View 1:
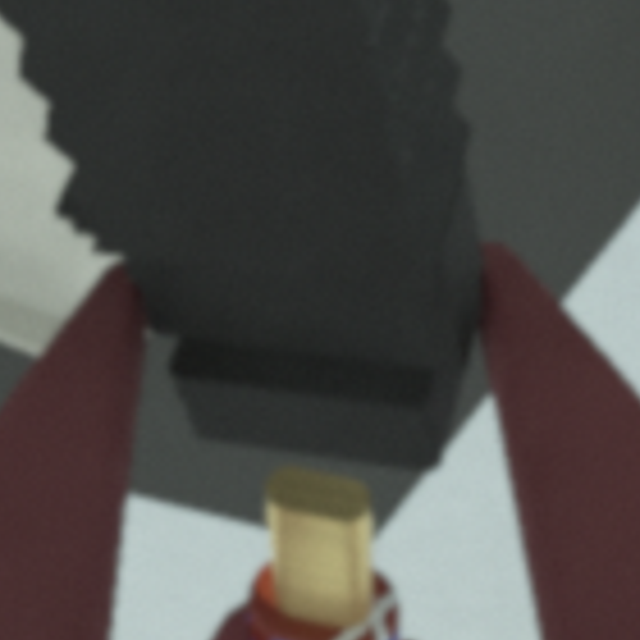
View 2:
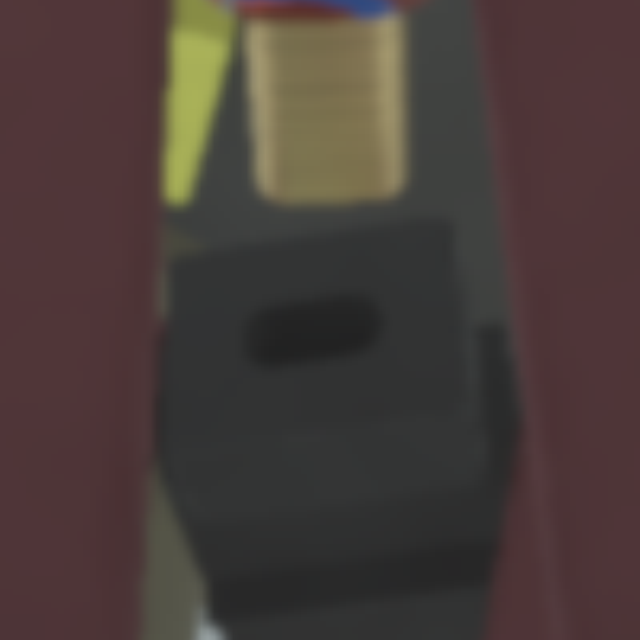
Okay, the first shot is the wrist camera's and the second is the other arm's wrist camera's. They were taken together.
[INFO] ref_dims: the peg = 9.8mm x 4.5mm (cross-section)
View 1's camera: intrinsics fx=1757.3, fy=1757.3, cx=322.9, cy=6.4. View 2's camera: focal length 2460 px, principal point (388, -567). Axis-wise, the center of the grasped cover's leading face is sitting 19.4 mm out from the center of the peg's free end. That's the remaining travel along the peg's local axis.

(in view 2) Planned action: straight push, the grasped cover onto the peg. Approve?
No. Swing the grasped cover's tail end 9° to the left, pivoting on its leading end. Shift the grasped cover 2 mm to the right and 1 mm toward the viewer. Then push it straight on.
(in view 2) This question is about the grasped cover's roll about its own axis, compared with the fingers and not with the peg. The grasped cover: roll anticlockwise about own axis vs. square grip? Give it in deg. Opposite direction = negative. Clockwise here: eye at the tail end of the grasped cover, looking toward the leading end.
-17
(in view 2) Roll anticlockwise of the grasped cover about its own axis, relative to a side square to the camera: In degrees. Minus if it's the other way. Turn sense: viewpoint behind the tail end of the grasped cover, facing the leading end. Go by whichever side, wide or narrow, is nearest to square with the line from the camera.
14
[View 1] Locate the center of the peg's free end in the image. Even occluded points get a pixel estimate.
(318, 494)
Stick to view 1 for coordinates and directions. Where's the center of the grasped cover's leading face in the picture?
(337, 375)
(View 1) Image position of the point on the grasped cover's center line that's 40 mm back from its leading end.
(240, 38)
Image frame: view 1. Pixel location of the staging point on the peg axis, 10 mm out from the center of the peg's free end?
(315, 436)
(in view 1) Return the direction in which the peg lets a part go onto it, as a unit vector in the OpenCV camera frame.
[0.02, 0.70, 0.71]
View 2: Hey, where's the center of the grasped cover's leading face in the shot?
(311, 330)
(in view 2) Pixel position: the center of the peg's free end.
(332, 171)
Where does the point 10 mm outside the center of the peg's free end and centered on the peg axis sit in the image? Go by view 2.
(336, 260)
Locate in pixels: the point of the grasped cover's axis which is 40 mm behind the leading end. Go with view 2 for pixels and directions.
(403, 604)
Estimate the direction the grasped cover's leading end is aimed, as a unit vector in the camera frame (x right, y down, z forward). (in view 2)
[-0.16, -0.77, -0.61]
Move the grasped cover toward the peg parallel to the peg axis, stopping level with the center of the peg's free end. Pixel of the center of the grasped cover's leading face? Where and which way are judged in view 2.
(302, 163)
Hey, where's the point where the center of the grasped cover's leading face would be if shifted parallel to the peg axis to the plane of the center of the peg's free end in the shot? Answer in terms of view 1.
(341, 492)
